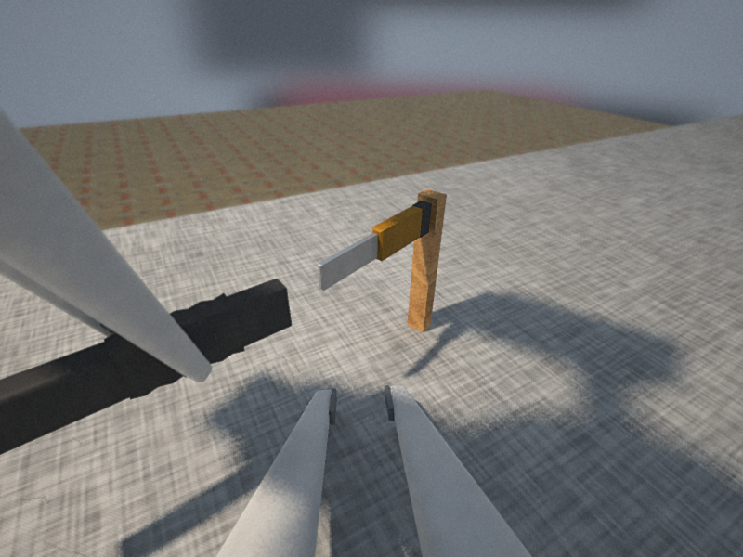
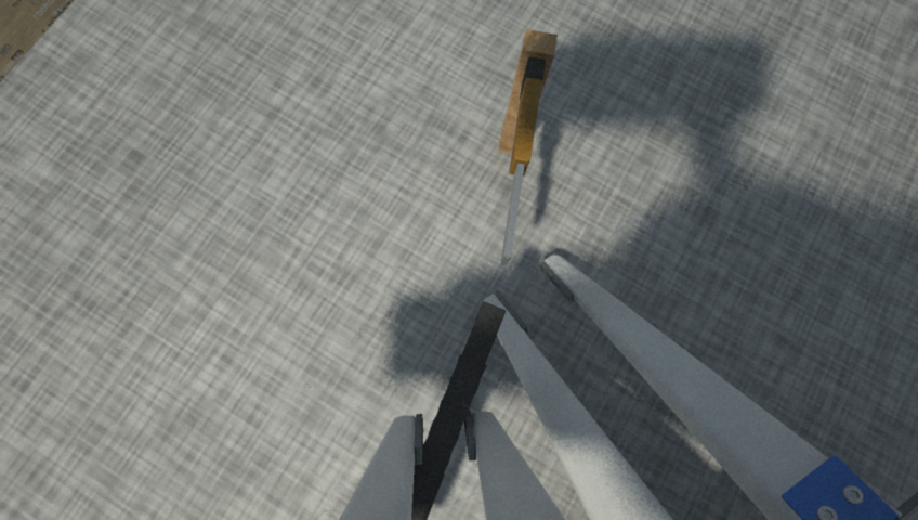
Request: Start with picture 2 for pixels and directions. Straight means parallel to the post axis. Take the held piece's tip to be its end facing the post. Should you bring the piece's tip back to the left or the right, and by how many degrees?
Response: The left, 13°

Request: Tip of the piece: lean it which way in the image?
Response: Left

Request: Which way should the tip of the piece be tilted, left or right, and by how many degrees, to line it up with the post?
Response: Left, 13 degrees

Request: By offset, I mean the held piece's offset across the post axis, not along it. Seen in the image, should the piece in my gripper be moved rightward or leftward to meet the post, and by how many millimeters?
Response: Rightward, 1.4 mm

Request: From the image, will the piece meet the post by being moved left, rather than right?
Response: No

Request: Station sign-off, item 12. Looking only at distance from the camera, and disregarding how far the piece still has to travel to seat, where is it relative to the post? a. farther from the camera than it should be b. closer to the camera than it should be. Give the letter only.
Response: a

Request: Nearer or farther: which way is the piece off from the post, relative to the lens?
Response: Farther

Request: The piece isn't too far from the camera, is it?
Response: Yes, it is.
